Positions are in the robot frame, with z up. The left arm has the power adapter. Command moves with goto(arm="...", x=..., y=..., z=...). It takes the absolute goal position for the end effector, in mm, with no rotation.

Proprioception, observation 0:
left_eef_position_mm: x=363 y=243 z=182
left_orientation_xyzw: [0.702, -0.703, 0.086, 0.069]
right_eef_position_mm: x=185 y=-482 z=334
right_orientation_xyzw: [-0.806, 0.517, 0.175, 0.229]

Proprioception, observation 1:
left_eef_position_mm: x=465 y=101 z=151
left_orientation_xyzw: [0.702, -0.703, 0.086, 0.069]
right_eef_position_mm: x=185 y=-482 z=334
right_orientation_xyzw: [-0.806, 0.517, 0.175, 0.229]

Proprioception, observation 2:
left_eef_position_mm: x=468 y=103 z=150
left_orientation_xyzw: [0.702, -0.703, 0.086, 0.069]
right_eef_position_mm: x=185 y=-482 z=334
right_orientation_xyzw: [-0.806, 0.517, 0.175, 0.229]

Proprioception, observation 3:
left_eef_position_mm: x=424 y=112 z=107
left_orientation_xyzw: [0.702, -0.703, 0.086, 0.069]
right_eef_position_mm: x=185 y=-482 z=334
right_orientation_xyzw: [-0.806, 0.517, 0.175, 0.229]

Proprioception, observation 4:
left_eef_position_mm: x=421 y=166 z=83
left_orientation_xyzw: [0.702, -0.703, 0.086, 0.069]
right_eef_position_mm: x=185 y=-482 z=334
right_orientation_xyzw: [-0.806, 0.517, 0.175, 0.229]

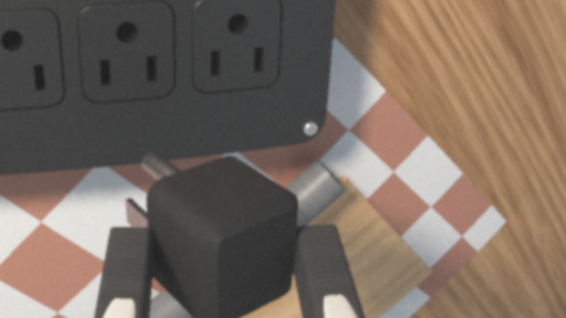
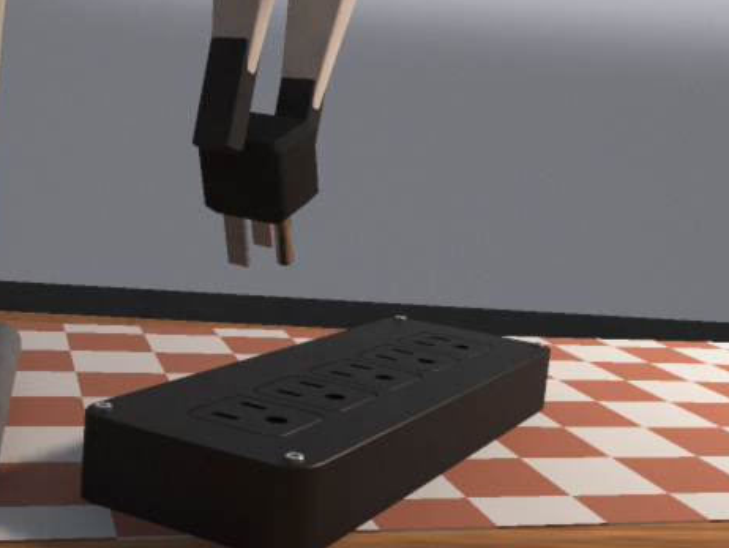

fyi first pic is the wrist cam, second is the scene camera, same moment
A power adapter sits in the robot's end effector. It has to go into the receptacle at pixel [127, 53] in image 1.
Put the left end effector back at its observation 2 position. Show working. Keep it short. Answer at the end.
Now at x=421 y=166 z=83
Move by x=47 y=-63 z=67
x: 421 + 47 = 468
y: 166 - 63 = 103
z: 83 + 67 = 150
Answer: goto(arm="left", x=468, y=103, z=150)

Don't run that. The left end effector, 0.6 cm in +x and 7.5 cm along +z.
goto(arm="left", x=427, y=166, z=158)
